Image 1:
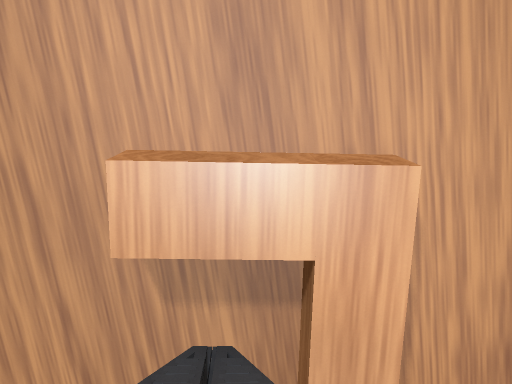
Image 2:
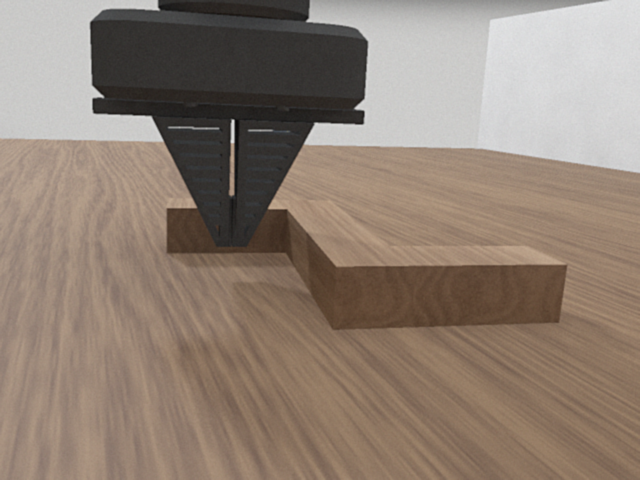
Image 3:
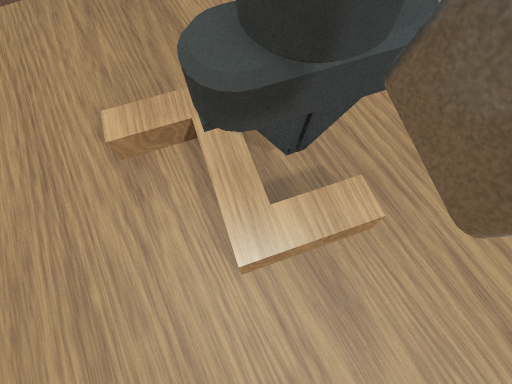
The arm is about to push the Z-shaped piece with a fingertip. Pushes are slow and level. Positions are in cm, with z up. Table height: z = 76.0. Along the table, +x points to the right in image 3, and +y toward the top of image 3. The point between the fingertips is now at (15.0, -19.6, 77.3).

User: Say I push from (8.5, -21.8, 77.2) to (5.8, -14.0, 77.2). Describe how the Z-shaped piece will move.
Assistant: It slides, and turns clockwise by about 10° (seen from above).
